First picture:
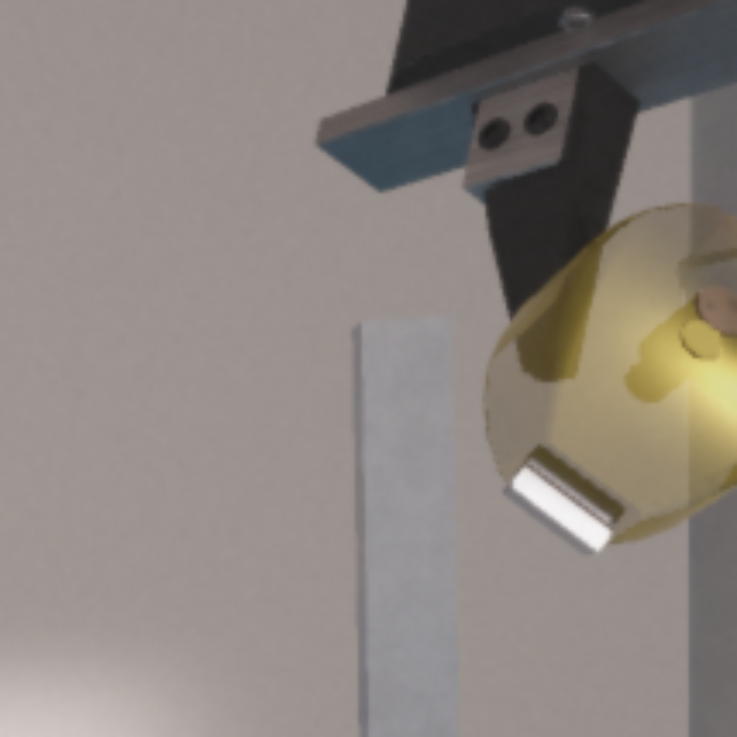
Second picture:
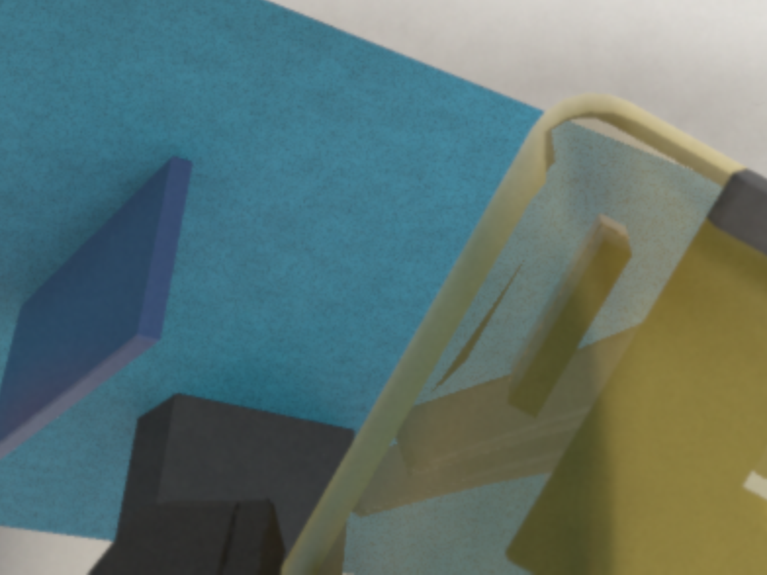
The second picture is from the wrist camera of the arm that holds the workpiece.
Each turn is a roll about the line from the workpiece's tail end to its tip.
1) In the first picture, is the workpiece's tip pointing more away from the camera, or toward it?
toward
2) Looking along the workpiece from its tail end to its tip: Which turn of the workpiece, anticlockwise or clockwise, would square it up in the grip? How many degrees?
29.4° anticlockwise
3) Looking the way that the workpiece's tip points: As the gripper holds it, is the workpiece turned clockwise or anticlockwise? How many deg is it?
29.4° clockwise
